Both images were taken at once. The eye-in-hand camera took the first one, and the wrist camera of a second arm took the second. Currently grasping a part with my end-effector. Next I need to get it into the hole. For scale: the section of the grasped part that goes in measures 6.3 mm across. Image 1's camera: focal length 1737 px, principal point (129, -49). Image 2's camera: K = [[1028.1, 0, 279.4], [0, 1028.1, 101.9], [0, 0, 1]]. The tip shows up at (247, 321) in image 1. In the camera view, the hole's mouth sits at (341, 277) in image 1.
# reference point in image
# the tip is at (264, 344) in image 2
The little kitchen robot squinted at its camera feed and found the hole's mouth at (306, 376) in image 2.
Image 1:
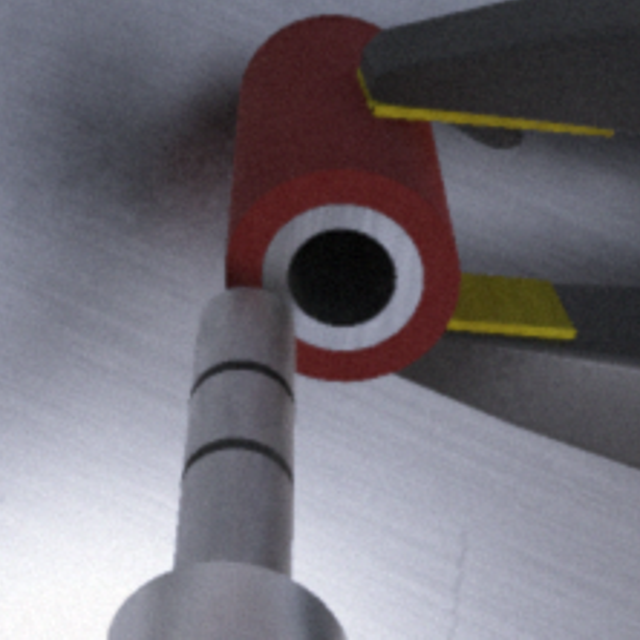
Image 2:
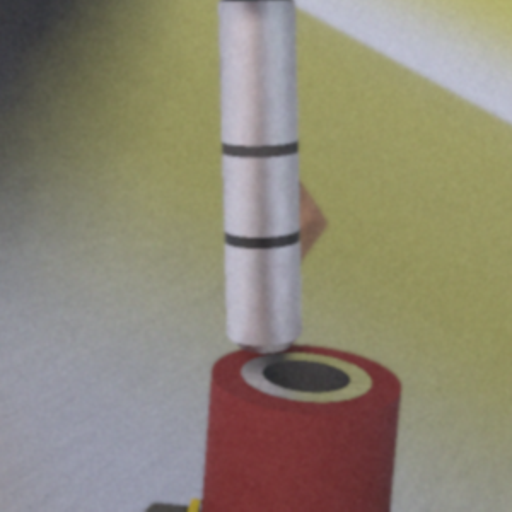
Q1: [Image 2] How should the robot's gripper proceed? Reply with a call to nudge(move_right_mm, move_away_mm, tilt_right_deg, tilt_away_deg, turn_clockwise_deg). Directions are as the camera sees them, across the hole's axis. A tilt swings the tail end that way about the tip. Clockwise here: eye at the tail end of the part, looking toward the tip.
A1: nudge(3.6, -5.8, 6, 0, 0)
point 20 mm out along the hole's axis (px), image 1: (351, 445)
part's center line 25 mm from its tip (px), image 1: (231, 590)
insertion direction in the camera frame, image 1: [0.09, -0.27, 0.96]
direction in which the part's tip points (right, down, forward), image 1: [0.10, -0.36, 0.93]
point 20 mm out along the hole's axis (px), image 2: (326, 127)
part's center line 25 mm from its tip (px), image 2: (258, 50)
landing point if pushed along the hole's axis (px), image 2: (264, 348)
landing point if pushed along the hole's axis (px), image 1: (247, 318)
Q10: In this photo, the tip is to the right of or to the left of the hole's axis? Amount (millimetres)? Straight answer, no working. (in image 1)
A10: left, 6.1 mm
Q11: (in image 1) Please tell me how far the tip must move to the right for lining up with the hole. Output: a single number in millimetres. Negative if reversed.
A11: 6.1
